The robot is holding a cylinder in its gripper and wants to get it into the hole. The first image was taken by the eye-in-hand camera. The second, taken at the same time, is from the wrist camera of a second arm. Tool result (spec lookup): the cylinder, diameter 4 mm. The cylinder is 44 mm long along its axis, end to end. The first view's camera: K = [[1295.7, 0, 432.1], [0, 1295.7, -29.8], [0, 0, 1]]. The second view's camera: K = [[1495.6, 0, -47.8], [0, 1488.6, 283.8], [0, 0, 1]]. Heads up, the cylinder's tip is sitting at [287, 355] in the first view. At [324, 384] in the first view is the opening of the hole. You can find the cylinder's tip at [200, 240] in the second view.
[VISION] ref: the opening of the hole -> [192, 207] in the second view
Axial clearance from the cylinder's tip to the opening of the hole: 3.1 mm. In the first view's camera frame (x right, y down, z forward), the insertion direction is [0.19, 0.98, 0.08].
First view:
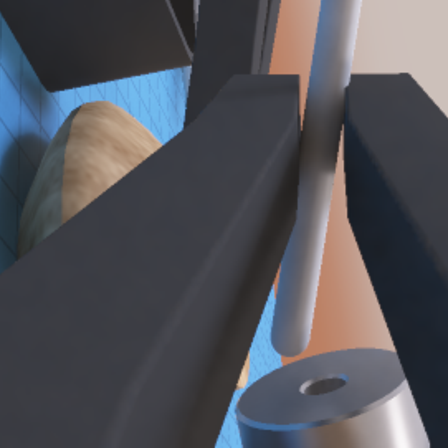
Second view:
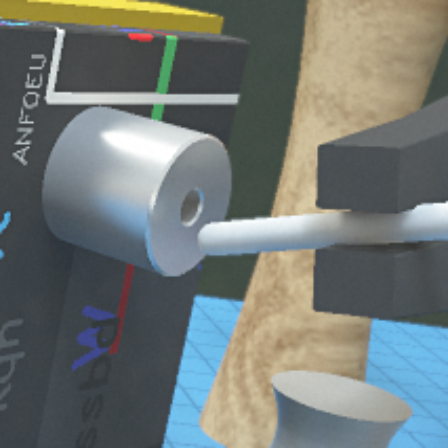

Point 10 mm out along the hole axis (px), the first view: [305, 289]
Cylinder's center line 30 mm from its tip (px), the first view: [331, 67]
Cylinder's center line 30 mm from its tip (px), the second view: [433, 221]
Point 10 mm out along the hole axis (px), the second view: [261, 228]
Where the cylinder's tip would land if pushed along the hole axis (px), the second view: [179, 233]
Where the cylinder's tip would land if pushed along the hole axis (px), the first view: [293, 384]

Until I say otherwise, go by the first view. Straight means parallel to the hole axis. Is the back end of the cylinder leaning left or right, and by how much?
Right, 20°
